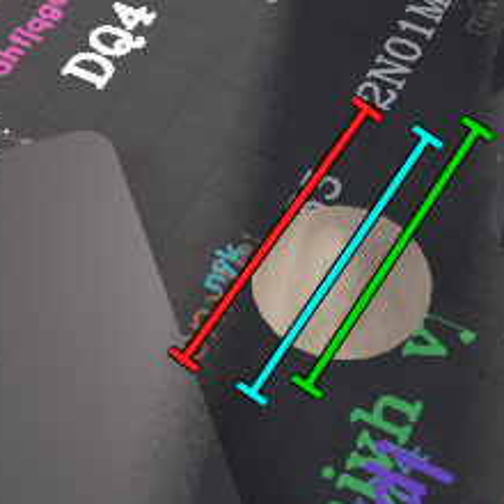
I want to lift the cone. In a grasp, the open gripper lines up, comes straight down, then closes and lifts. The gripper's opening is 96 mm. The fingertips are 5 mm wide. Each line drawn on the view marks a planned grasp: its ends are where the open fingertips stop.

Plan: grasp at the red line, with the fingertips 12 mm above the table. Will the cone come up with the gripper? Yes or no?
No
